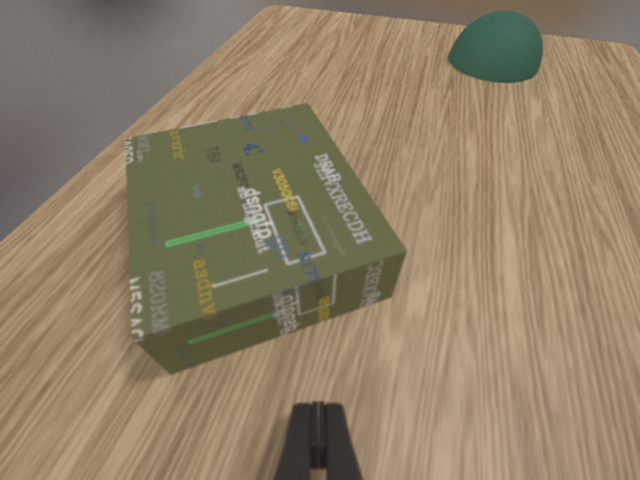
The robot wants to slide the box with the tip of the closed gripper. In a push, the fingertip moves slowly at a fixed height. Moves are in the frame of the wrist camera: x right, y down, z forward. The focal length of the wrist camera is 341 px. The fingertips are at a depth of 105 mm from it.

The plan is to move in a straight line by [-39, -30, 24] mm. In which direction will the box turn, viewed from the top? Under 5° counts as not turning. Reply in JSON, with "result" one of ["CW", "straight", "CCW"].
{"result": "CW"}

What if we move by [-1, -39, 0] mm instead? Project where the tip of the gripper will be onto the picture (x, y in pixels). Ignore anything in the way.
[314, 284]
